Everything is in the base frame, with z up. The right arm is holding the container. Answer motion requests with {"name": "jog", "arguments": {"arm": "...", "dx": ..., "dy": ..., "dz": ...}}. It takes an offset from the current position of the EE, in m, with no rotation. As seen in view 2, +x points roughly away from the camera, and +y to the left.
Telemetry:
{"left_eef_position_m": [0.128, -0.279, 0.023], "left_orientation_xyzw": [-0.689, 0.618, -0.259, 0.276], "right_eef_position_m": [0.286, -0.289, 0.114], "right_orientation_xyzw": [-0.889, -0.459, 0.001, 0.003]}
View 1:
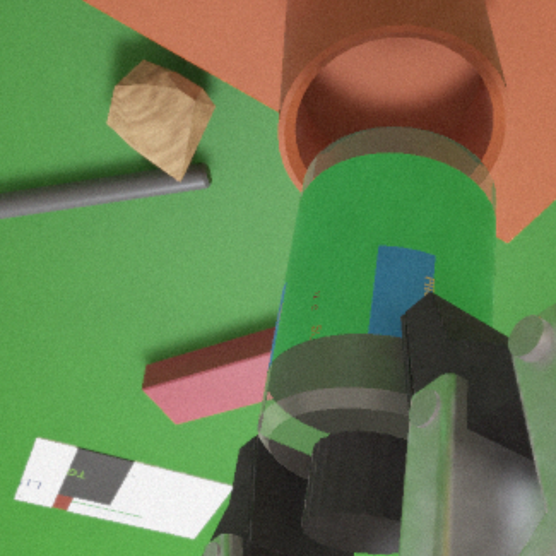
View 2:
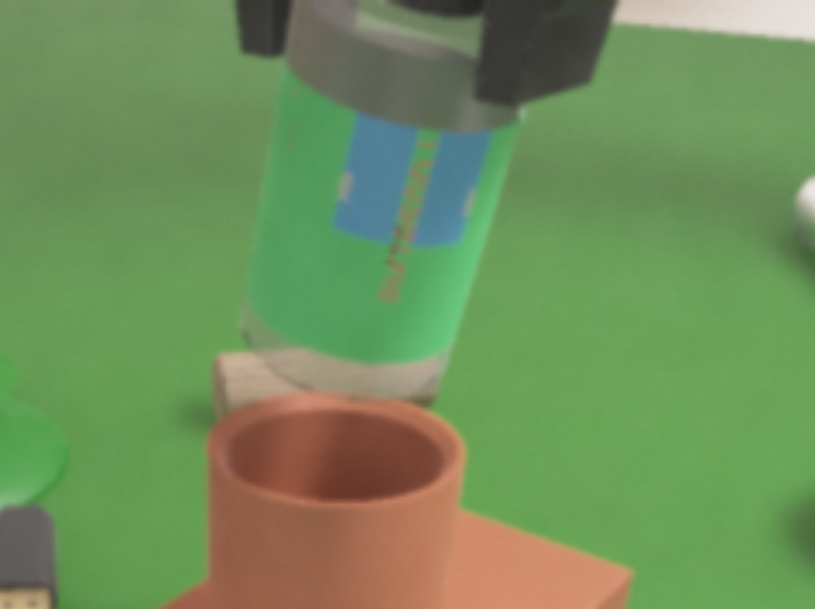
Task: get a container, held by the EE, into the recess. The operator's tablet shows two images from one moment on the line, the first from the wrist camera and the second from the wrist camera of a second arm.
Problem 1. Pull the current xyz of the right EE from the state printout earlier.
[0.286, -0.289, 0.114]
